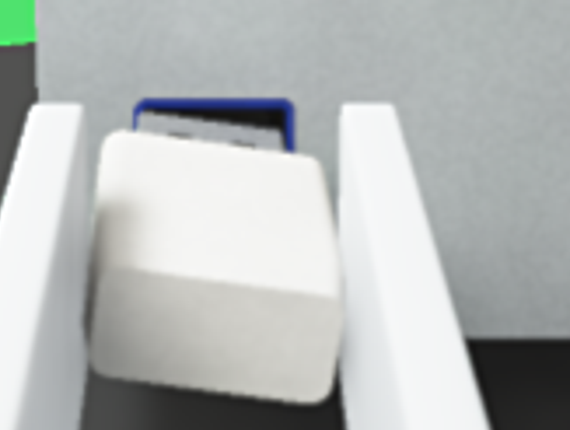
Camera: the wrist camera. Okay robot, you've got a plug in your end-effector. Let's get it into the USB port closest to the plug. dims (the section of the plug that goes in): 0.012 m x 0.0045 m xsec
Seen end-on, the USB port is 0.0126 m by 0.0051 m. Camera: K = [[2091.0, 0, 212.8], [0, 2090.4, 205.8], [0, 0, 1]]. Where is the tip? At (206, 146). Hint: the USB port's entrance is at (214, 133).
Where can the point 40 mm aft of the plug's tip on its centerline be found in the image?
(215, 329)
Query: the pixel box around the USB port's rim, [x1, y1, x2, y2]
[142, 106, 286, 161]
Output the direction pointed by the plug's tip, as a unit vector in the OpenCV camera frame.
[-0.02, -0.33, 0.94]
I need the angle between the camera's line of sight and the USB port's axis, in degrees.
17°
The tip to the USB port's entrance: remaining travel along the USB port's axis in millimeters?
7.8 mm
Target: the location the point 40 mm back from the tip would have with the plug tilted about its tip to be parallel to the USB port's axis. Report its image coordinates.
(208, 328)
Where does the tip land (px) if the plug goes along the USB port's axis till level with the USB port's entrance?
(206, 120)
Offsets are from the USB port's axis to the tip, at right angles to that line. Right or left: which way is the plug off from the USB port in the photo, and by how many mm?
Left, 0.7 mm
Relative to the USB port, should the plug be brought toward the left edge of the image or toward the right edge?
It should be brought toward the right edge.
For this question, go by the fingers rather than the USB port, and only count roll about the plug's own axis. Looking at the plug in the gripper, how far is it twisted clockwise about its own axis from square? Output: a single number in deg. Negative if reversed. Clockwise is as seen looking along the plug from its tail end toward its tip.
9
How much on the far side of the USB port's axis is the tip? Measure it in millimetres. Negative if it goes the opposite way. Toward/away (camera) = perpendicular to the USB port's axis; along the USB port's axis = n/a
-1.3
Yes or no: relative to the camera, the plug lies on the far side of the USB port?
No
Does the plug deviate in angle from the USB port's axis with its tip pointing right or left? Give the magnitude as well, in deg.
left, 1°
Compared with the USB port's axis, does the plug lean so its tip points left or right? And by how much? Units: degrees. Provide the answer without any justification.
left, 1°
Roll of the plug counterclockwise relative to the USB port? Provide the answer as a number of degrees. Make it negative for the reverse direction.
-9
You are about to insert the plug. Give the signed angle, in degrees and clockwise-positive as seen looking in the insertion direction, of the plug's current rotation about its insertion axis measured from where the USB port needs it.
+9°
